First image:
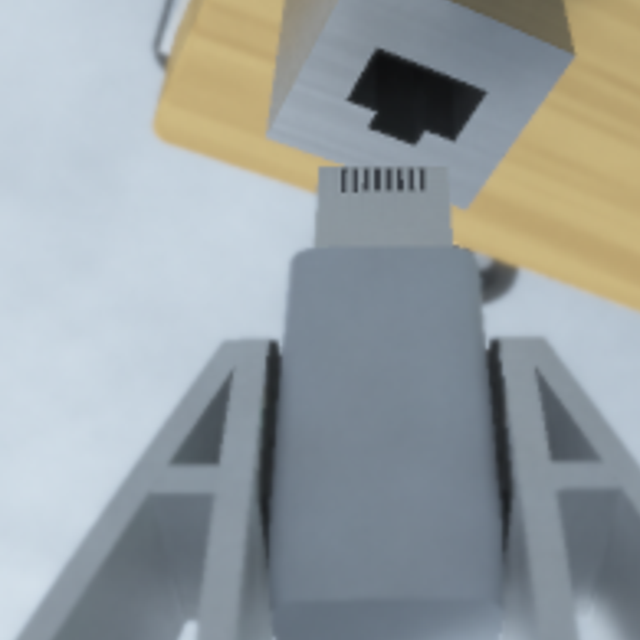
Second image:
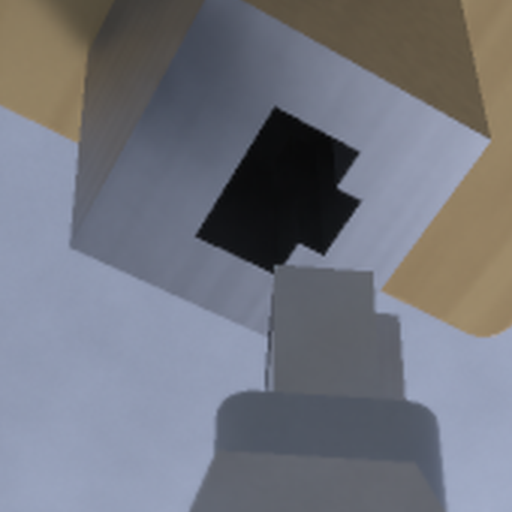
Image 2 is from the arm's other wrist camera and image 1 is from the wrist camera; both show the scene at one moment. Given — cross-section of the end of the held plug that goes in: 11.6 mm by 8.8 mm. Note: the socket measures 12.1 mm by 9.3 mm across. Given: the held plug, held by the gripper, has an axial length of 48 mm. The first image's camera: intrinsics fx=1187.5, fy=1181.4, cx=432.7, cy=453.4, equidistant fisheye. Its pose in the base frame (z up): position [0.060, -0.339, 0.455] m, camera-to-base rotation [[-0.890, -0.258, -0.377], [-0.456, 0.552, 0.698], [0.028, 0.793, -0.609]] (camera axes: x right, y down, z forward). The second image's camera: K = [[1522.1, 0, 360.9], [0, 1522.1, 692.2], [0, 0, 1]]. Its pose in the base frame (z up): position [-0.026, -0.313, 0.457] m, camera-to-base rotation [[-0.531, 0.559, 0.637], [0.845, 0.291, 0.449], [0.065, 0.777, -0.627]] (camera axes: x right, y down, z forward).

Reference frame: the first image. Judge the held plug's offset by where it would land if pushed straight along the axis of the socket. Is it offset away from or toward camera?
Away
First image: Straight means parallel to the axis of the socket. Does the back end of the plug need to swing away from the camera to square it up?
Yes
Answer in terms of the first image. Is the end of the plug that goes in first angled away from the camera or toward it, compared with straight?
away
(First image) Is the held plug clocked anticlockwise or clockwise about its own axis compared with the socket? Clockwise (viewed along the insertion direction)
Anticlockwise
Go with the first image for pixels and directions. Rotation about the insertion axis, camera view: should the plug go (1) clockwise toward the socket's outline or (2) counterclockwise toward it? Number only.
1
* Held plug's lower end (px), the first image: [383, 193]
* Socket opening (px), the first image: [416, 95]
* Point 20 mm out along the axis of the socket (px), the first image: [421, 229]
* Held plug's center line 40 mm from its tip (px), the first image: [386, 552]
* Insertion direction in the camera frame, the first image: [-0.03, -0.79, 0.61]
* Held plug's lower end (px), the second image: [316, 336]
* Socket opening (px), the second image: [275, 195]
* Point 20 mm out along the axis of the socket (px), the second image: [285, 372]
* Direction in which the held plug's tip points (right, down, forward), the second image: [-0.03, -0.77, 0.63]
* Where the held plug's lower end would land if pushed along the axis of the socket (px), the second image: [308, 235]
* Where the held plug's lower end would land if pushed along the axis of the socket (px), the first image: [383, 117]
